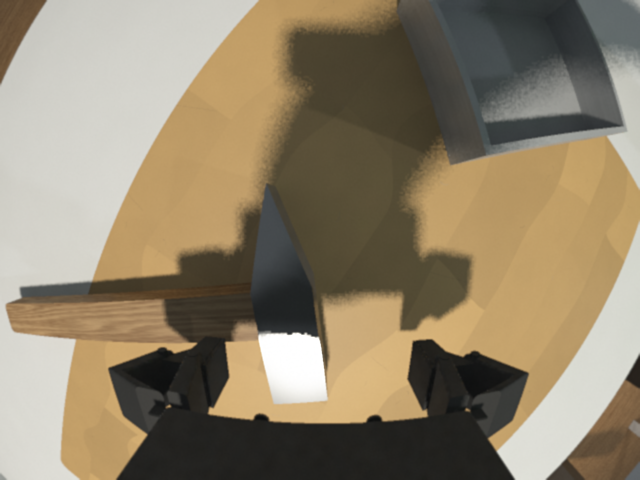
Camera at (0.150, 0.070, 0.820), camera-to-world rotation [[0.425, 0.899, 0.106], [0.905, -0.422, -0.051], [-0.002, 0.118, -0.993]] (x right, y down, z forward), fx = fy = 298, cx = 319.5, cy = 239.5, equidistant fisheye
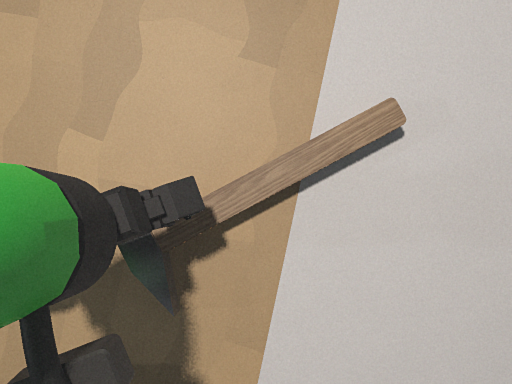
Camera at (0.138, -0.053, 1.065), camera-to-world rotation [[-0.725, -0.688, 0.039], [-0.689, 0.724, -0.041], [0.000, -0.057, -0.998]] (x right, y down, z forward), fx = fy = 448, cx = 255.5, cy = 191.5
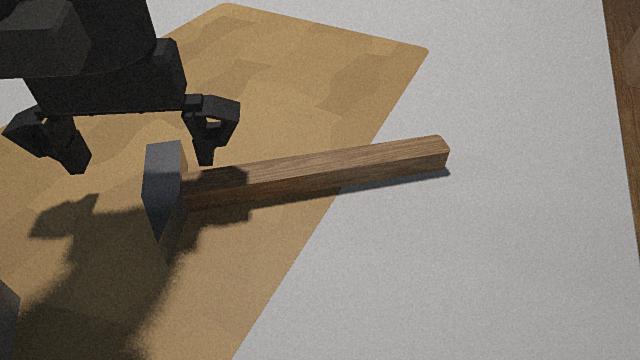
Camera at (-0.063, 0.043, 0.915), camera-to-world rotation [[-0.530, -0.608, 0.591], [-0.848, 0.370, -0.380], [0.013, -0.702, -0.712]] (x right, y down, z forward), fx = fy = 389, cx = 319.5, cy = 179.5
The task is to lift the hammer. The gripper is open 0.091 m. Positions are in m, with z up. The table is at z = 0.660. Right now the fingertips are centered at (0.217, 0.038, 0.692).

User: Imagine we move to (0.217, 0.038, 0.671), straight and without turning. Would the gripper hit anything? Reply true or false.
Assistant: true

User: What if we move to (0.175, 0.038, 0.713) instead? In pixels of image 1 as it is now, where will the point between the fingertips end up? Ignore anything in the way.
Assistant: (271, 303)

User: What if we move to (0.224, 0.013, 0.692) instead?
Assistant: (280, 389)

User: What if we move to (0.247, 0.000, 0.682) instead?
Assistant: (281, 414)

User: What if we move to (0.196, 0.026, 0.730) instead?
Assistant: (262, 379)
